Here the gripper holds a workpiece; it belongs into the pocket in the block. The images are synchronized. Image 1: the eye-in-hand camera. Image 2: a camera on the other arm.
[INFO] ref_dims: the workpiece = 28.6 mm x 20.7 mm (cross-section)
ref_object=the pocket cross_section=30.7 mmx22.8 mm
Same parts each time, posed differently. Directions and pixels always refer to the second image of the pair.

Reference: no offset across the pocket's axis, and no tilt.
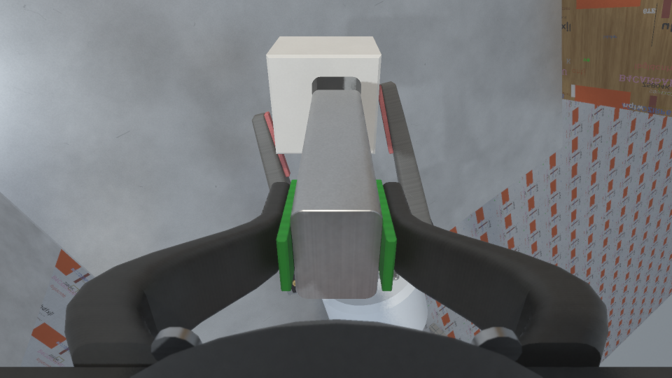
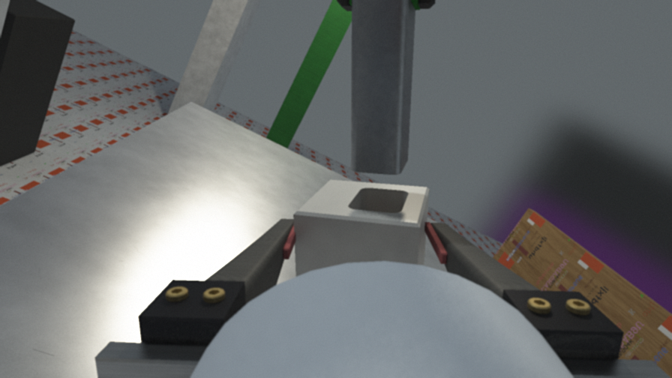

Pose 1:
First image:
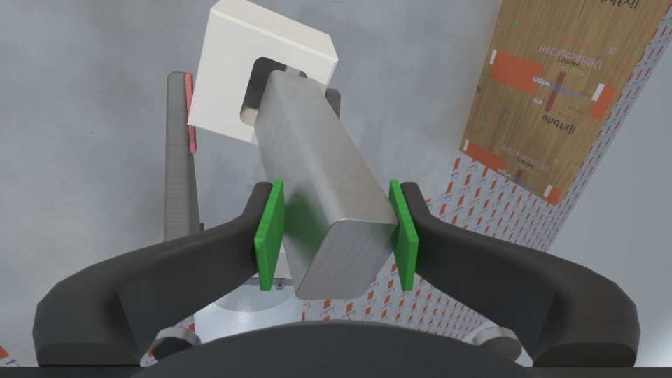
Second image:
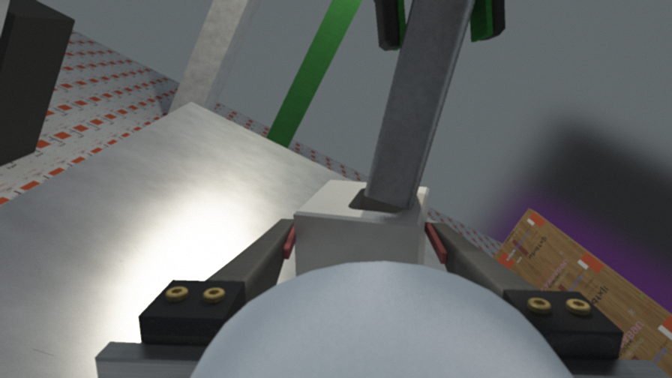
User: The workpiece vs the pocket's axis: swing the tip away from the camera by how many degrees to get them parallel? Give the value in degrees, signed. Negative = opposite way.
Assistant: -2
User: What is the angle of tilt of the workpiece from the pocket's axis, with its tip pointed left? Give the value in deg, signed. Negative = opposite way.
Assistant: 12
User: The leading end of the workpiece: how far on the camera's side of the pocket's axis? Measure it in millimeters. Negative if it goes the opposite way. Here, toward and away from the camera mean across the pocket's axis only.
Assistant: 1
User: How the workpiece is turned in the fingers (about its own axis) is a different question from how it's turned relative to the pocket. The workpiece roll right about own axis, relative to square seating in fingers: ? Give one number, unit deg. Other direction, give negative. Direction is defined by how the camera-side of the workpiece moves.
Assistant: -23
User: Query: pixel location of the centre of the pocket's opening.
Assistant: [379, 199]
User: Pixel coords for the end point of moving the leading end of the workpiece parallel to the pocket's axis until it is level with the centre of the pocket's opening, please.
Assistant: [391, 200]
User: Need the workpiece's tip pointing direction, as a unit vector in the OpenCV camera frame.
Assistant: [-0.20, 0.91, 0.37]

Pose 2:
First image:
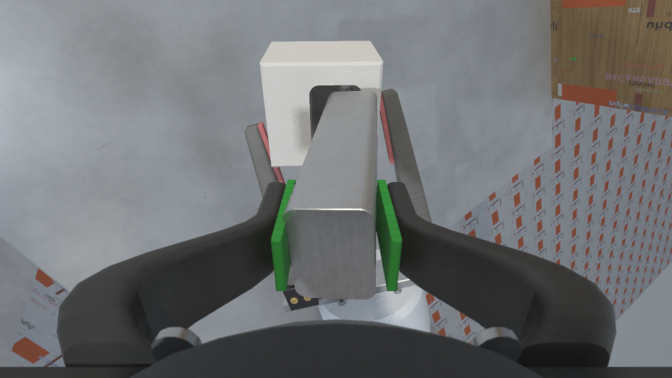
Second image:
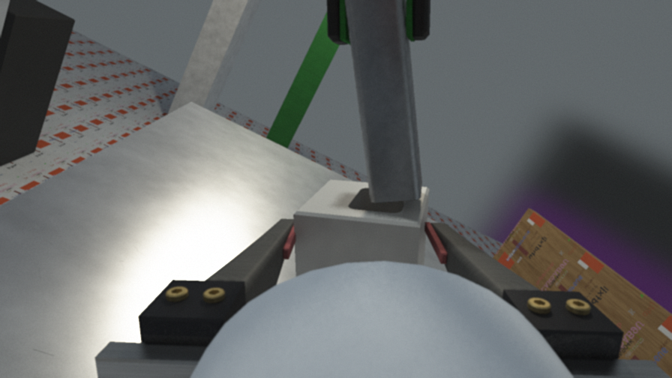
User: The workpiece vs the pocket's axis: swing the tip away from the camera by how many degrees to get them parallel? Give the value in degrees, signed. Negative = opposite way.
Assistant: 2
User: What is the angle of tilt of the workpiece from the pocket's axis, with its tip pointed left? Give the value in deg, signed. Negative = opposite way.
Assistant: -8
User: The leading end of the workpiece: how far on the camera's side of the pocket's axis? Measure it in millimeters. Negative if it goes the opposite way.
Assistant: 1
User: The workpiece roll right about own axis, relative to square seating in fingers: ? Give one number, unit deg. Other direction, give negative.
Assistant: 4
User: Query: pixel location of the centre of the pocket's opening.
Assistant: [379, 199]
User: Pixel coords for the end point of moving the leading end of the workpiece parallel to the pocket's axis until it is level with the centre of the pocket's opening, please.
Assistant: [397, 200]
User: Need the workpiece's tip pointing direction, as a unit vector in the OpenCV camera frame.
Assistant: [0.14, 0.95, 0.27]

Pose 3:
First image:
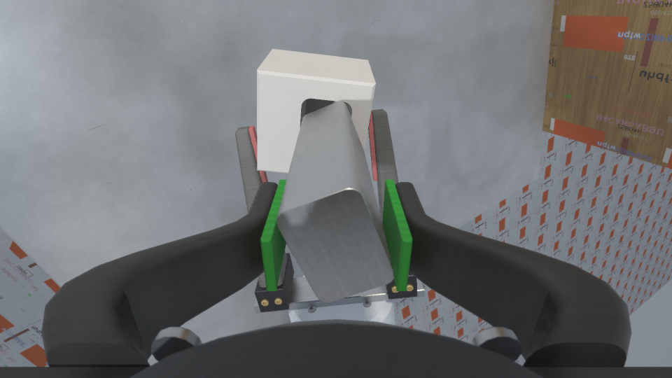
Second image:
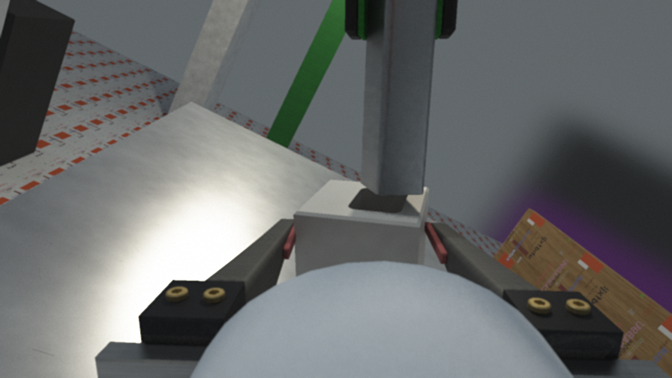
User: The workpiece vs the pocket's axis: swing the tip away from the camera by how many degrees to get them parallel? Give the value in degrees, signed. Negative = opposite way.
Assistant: 6
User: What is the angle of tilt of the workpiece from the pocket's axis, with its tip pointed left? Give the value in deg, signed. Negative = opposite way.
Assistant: 1
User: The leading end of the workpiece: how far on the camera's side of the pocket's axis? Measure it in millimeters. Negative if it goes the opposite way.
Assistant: 0
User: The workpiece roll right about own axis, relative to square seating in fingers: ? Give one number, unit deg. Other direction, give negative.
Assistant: 22
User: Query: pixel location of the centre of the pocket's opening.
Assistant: [379, 199]
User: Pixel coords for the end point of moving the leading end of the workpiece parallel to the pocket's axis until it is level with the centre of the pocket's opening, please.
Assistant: [389, 199]
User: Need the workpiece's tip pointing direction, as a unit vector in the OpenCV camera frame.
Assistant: [-0.03, 0.98, 0.22]

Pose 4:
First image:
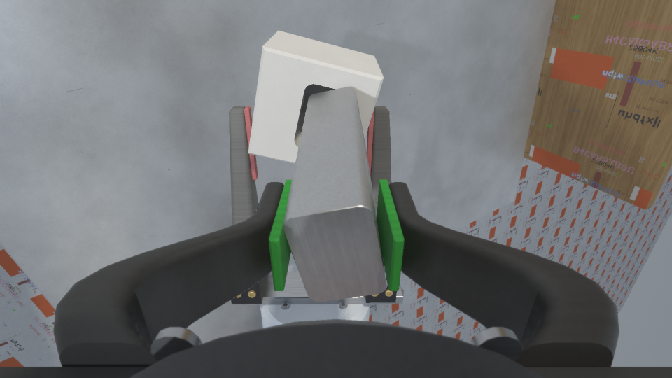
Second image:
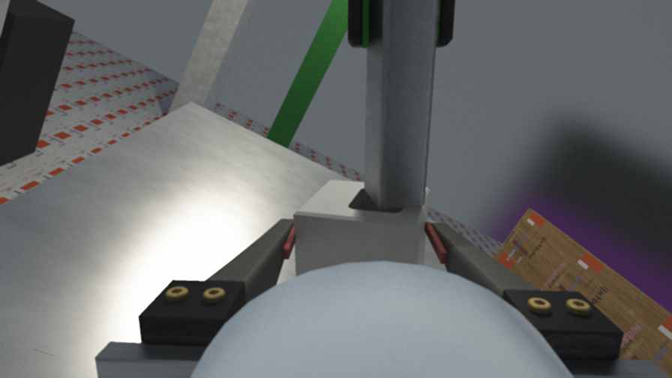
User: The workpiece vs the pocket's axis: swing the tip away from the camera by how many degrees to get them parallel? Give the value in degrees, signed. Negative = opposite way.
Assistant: -1
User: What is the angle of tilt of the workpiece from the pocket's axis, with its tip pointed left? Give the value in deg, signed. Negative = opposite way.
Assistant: 0
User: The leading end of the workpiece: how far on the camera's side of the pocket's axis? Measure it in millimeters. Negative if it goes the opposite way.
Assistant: -1
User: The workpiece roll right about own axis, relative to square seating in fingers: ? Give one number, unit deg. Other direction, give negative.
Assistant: 12
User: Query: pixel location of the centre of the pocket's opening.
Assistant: [379, 199]
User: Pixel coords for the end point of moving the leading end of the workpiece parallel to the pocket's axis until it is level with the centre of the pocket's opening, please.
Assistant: [392, 198]
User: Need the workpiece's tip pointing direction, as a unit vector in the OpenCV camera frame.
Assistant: [0.00, 0.94, 0.34]

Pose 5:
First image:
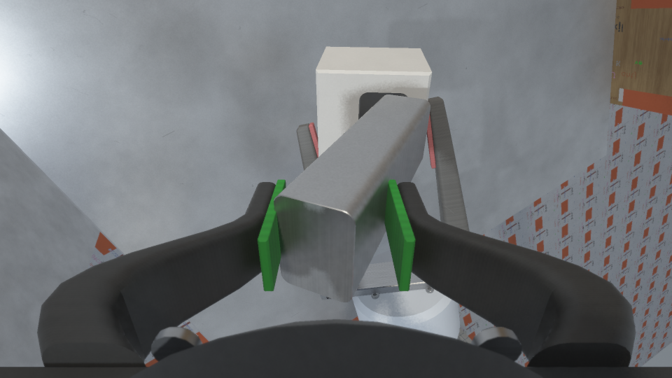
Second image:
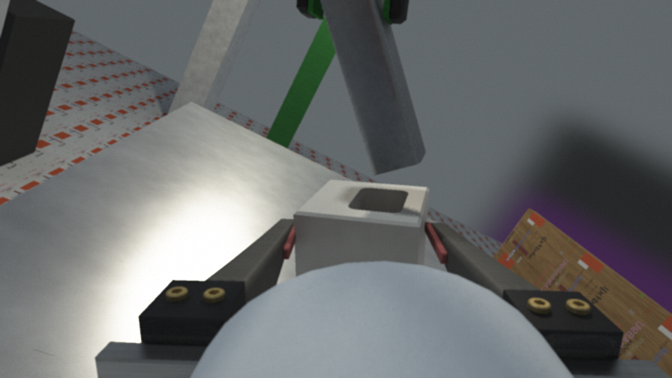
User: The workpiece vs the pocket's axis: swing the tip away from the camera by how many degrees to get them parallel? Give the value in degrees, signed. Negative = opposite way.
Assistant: 6
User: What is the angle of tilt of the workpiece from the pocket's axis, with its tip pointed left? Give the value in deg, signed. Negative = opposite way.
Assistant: -18
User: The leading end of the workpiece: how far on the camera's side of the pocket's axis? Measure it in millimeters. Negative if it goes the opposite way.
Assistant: -4
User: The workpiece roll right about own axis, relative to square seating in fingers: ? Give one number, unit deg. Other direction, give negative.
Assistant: -1
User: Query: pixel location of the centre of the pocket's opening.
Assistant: [379, 199]
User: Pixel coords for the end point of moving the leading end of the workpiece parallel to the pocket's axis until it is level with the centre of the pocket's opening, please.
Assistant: [399, 197]
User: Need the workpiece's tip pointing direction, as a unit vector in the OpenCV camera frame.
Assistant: [0.30, 0.94, 0.18]
